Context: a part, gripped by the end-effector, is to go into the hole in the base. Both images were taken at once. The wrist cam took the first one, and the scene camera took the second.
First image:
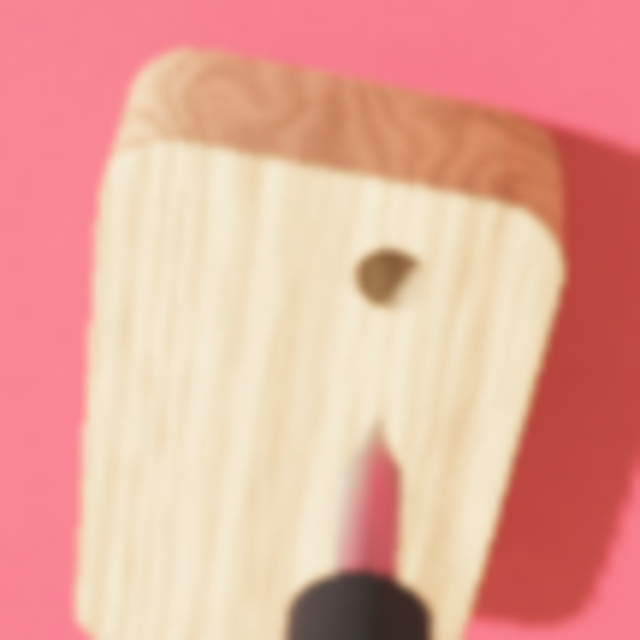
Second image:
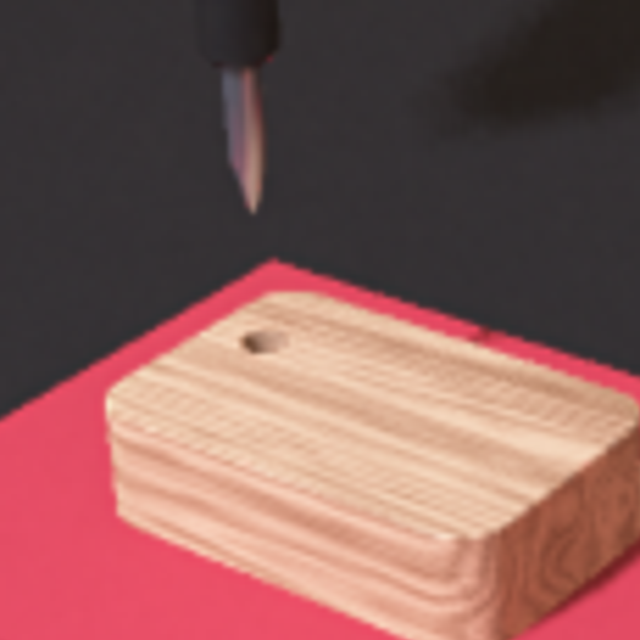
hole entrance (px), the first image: (390, 279)
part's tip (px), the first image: (378, 419)
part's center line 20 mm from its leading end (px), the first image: (363, 585)
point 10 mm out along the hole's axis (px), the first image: (384, 344)
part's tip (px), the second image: (253, 209)
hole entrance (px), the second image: (264, 341)
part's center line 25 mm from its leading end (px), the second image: (238, 40)
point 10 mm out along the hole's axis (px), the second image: (259, 278)
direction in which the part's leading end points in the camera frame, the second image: [0.06, 0.91, 0.41]
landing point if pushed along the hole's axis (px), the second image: (264, 341)
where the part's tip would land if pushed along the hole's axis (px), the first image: (390, 279)
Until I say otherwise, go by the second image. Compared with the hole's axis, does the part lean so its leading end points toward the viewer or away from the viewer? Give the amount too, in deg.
0 degrees
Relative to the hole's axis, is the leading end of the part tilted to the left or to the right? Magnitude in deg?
0 degrees
